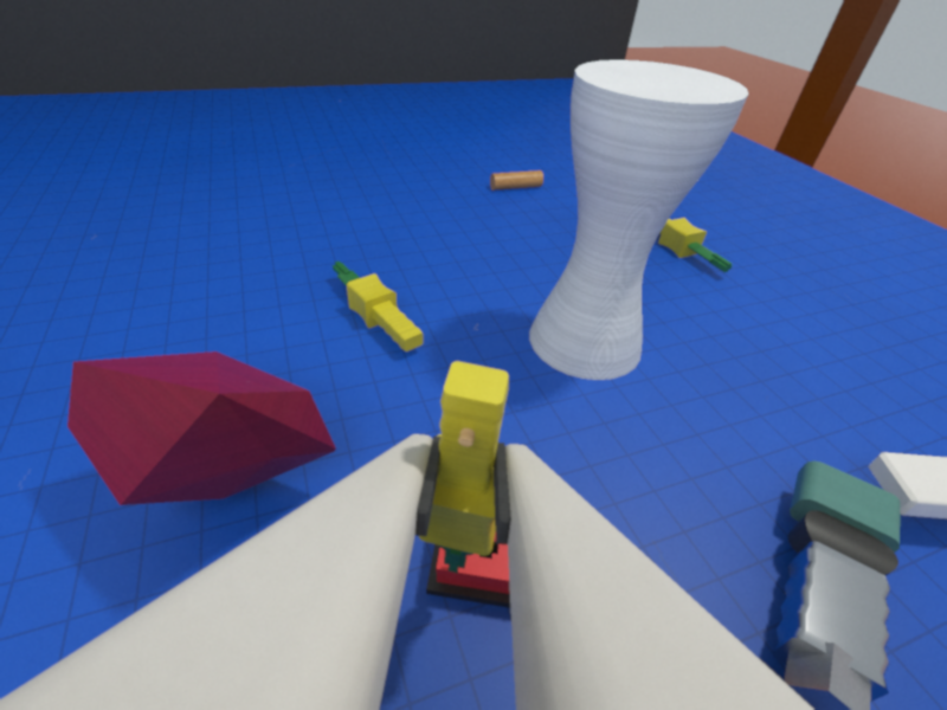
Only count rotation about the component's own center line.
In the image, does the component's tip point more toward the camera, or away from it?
Away
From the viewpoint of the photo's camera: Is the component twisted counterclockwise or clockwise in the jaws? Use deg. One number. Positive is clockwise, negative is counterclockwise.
8
